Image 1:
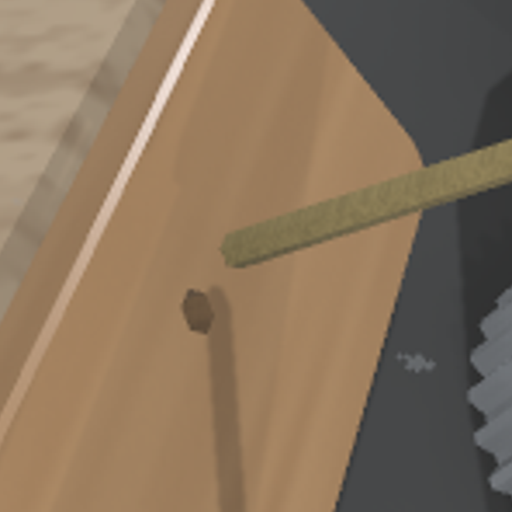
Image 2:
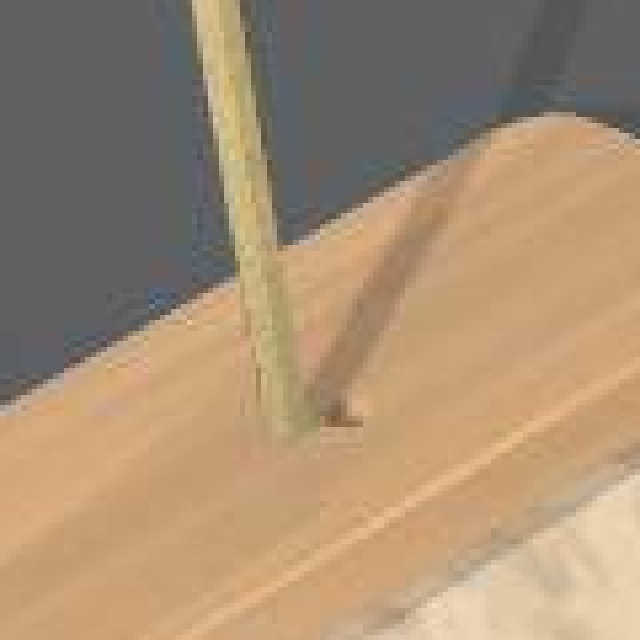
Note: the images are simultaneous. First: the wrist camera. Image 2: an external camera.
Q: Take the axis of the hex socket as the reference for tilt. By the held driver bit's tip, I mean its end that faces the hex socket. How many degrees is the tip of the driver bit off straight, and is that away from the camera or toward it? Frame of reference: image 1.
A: 2.0°, away from the camera
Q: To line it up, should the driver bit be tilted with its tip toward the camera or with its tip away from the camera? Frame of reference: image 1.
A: Tilt it 2.0° with its tip toward the camera.
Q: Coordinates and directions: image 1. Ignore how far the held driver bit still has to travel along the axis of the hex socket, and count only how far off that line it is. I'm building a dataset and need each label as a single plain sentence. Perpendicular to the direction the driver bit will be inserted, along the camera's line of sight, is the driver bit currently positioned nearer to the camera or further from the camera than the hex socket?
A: It is positioned further from the camera.
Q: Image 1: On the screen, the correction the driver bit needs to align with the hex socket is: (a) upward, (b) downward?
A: (b) downward
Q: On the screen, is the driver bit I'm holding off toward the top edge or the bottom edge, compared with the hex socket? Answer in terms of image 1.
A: top
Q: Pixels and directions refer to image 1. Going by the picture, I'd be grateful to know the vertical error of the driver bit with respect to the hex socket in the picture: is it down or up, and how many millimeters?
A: Up, 3.6 mm
